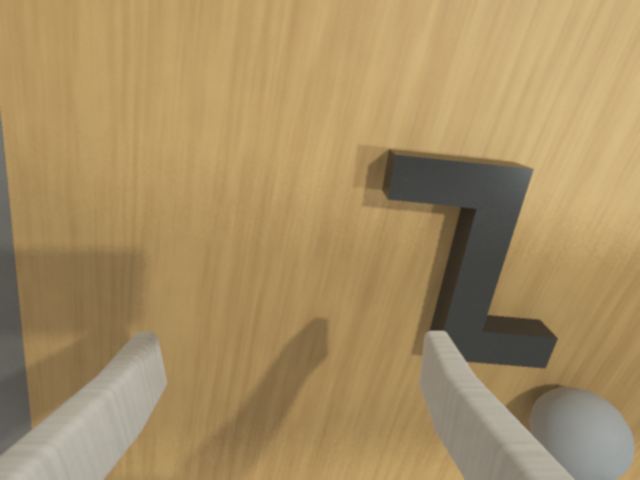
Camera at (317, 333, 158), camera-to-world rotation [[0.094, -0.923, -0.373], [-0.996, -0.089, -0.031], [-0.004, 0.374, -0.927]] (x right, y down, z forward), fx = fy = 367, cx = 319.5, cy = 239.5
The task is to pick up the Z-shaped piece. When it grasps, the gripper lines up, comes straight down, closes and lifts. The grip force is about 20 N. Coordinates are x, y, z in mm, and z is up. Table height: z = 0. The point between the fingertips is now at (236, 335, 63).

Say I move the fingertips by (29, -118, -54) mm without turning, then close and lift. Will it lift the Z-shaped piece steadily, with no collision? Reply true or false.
false

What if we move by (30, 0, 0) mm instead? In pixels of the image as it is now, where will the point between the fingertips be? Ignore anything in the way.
(300, 277)

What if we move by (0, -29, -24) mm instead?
(371, 323)

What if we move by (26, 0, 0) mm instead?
(297, 289)

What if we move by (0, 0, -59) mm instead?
(301, 275)
